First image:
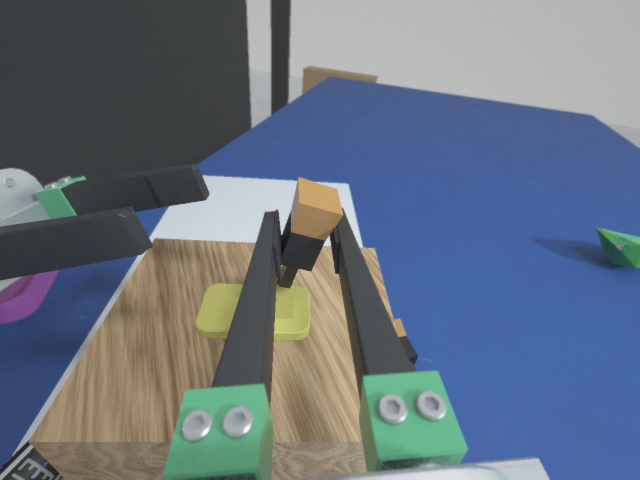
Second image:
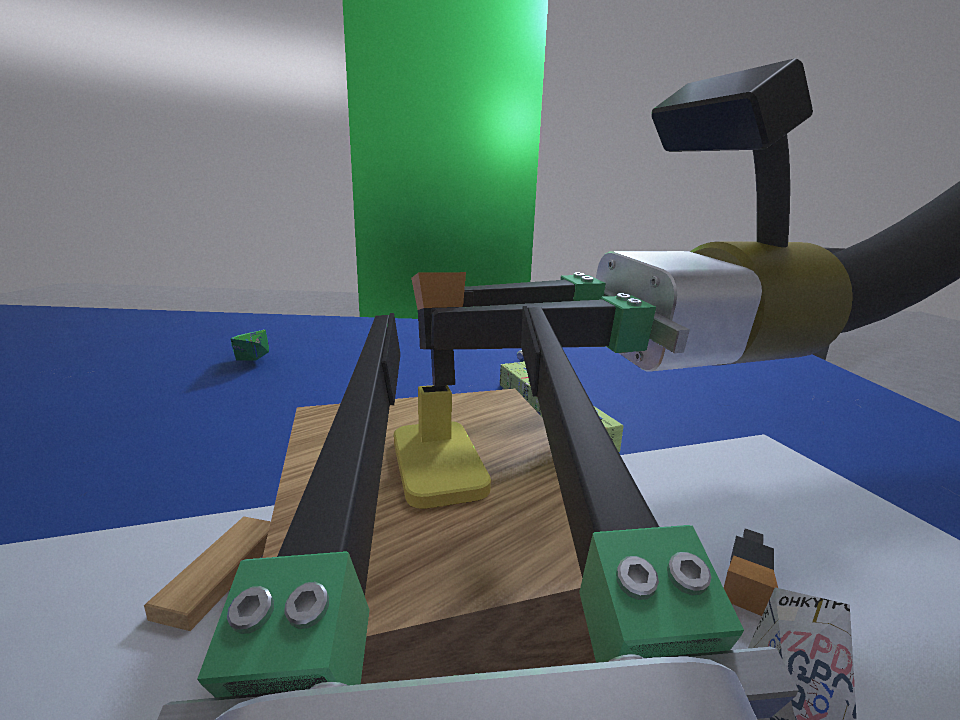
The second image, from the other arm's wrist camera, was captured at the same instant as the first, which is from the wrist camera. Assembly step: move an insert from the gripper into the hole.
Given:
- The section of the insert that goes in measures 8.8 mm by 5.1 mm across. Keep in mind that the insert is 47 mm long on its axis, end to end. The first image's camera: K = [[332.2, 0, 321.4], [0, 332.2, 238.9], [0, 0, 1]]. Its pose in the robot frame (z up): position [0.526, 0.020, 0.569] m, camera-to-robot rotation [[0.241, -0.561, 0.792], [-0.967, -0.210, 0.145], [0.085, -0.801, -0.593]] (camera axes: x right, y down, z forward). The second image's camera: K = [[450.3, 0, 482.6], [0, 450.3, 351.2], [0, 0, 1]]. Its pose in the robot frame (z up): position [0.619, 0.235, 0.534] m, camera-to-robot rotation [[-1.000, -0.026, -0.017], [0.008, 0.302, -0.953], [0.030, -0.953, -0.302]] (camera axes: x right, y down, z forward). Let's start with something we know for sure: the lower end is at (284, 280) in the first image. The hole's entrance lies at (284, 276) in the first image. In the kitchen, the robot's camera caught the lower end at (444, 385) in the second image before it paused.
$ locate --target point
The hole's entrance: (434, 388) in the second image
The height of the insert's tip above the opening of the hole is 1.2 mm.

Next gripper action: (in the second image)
Swing the insert's top 3° to the right and 15° nearer to the camera, pivoting on its lower end. Turn it 2° clockwise, as seen from its top. Shift the insert 4.0 mm to the left and 1.0 mm nearer to the camera. Then push it straight in.
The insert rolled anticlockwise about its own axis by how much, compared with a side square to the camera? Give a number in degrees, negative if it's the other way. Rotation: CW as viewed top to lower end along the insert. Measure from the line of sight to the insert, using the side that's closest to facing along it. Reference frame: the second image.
13
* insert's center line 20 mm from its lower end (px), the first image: (297, 248)
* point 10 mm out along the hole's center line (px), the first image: (284, 260)
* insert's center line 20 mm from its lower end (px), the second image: (441, 338)
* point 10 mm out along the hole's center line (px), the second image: (434, 366)
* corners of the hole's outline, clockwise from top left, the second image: (421, 387), (444, 385), (447, 390), (424, 392)
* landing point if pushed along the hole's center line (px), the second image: (444, 387)
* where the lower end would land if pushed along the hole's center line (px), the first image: (284, 282)
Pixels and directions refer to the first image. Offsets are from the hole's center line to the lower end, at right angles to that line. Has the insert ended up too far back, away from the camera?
No
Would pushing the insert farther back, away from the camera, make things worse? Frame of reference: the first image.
No
